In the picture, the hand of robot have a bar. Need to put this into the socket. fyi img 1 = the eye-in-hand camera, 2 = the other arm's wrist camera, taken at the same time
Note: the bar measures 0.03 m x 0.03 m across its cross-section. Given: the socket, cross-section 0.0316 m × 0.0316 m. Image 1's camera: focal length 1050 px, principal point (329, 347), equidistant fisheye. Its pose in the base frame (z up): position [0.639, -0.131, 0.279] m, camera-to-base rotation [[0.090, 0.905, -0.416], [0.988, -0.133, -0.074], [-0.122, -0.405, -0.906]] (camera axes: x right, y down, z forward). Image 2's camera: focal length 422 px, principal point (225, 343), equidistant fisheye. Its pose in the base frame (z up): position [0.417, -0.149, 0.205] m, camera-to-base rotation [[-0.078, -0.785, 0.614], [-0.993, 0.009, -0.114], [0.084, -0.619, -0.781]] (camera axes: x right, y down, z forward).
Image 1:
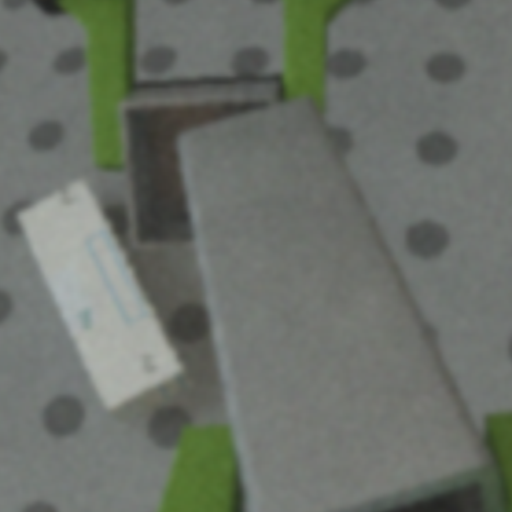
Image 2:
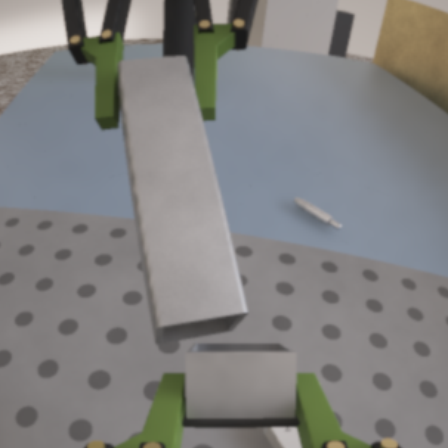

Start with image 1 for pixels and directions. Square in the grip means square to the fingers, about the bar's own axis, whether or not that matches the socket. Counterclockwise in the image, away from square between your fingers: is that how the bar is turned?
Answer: Yes

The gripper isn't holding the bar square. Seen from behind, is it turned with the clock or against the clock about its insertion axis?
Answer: It's turned against the clock.

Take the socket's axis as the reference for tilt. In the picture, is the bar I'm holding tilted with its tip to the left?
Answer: Yes

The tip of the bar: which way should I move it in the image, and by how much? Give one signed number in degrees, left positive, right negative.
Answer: -12°

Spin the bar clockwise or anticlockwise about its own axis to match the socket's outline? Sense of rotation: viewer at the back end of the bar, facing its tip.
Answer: clockwise

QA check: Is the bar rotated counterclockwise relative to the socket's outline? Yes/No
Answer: Yes

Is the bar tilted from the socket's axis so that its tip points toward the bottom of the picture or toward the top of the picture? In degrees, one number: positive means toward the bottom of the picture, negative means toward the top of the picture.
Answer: -13

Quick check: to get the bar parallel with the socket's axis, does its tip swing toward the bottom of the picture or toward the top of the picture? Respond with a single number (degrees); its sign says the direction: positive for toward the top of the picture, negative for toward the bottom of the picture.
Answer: -13

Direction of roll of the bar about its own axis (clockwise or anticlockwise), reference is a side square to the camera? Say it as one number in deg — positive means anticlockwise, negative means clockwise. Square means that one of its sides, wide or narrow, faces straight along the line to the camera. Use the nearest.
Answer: -2

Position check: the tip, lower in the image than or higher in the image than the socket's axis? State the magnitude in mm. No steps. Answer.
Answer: 1 mm higher

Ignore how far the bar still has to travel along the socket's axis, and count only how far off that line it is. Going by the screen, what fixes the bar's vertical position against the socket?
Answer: Bring it lower
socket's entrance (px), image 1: (200, 174)
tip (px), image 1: (261, 174)
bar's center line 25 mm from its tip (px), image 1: (280, 229)
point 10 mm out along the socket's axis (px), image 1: (194, 184)
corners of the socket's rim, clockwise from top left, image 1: (125, 108), (268, 101), (275, 238), (137, 244)
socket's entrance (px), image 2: (239, 347)
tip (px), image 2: (198, 329)
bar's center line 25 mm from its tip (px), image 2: (185, 262)
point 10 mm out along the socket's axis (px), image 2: (239, 318)
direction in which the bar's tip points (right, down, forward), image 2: [0.20, 0.97, -0.14]
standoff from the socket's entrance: 6 mm
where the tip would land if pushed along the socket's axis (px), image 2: (198, 347)
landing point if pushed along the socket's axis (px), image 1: (264, 168)
